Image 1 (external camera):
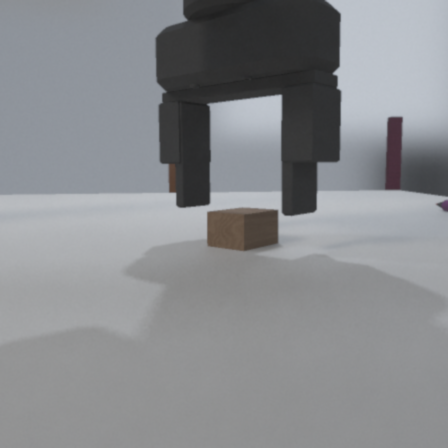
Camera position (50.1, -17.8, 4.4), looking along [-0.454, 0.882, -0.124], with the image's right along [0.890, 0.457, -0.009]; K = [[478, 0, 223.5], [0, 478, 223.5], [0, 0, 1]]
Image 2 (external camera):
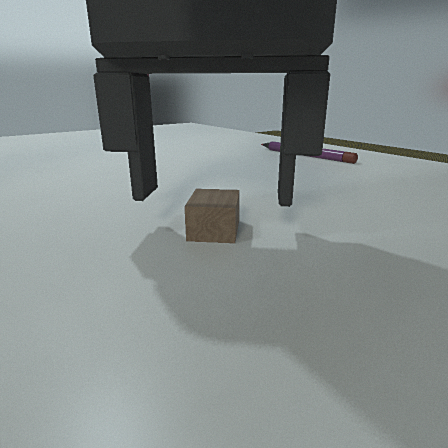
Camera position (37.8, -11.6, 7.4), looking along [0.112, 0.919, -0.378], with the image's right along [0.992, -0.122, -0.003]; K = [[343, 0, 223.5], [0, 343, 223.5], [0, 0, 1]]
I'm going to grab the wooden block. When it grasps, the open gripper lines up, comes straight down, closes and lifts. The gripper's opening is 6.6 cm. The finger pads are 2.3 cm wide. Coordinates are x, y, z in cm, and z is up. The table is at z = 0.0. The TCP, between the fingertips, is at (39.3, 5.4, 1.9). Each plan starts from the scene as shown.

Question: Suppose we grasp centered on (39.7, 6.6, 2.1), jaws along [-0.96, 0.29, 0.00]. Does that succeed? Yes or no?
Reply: No

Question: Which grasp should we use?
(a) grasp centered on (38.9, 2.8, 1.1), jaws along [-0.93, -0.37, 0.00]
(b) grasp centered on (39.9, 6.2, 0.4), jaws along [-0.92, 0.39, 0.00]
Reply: (b)

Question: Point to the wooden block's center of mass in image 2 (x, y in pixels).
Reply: (214, 214)

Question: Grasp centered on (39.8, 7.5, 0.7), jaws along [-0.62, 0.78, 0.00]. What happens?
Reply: It slips out as the fingers close.
